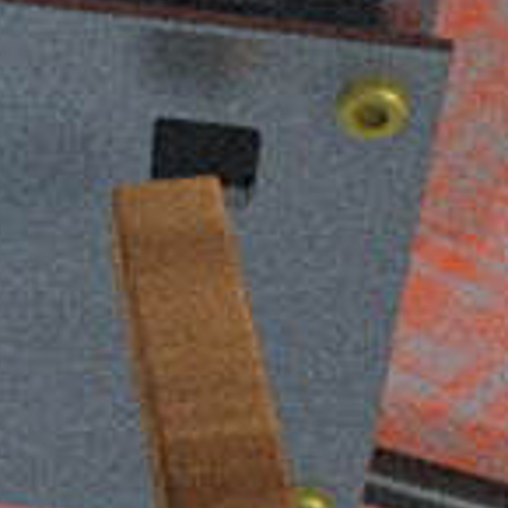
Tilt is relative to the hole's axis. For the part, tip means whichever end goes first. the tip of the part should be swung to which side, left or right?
right
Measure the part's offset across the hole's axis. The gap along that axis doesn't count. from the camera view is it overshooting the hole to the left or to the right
to the left
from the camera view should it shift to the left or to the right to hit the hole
to the right
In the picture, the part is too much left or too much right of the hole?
Too much left
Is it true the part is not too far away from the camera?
Yes
